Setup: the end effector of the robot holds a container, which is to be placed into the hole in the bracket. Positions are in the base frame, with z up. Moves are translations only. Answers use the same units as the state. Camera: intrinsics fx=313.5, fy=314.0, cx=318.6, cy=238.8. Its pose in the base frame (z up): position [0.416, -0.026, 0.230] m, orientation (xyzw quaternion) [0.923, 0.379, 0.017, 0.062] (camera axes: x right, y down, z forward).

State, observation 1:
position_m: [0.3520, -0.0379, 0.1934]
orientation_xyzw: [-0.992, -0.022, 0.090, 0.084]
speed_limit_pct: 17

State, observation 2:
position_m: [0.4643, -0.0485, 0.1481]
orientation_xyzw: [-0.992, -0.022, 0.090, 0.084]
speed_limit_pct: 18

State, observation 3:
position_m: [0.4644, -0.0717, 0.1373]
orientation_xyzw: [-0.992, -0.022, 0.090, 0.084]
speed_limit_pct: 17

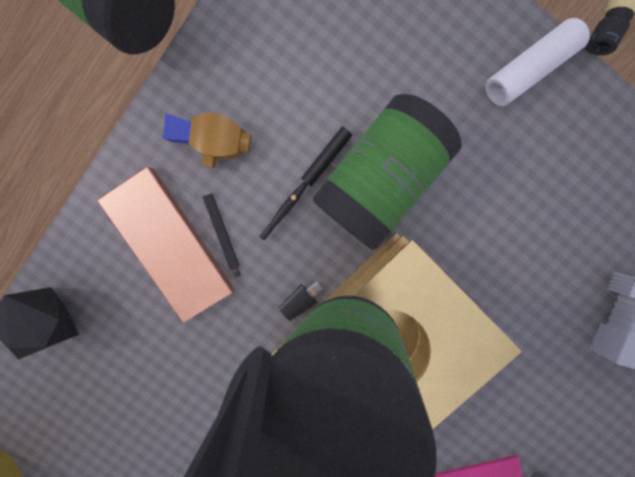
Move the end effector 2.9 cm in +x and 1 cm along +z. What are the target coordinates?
[0.4934, -0.0717, 0.1473]
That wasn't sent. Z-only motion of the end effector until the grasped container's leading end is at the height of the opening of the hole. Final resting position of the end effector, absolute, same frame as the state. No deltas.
[0.4644, -0.0717, 0.1036]
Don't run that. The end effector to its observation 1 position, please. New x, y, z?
[0.3520, -0.0379, 0.1934]
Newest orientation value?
[-0.992, -0.022, 0.090, 0.084]
